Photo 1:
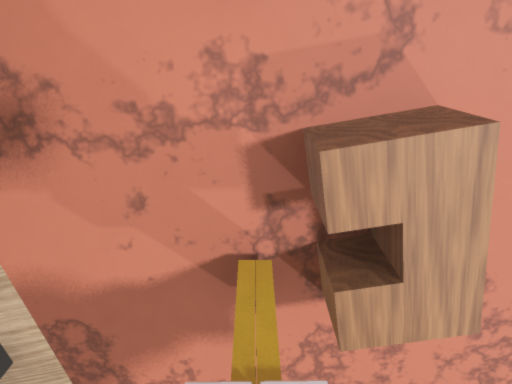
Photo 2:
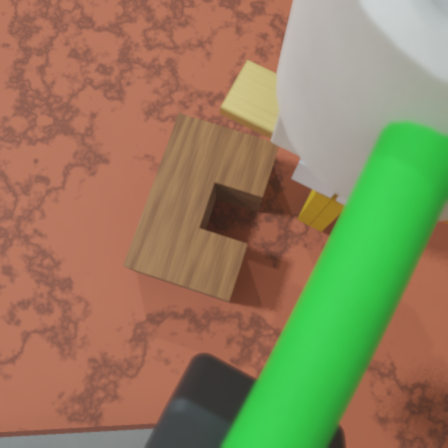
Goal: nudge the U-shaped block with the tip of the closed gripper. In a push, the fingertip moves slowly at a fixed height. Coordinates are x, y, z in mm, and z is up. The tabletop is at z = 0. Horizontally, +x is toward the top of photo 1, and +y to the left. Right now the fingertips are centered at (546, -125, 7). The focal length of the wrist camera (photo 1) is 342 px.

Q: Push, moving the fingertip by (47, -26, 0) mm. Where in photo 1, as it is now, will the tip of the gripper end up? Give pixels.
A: (331, 170)

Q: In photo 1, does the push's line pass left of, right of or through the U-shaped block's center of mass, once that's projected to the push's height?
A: Left of it

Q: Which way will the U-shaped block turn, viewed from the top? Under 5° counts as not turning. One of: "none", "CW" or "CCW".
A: CW
